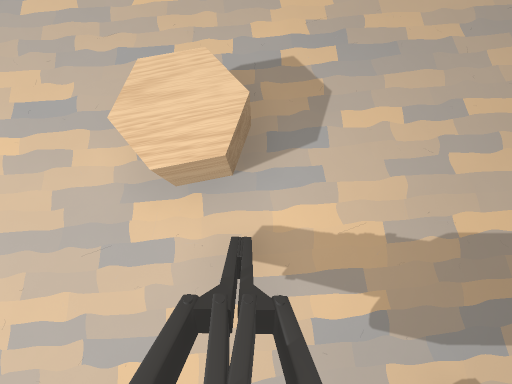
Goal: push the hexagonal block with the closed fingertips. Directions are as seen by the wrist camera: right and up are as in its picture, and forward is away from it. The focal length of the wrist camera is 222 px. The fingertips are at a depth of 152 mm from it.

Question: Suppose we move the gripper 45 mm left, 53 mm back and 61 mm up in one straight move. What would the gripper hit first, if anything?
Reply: Nothing

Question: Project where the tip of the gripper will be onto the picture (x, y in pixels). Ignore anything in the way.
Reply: [132, 139]

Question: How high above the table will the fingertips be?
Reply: 72 mm
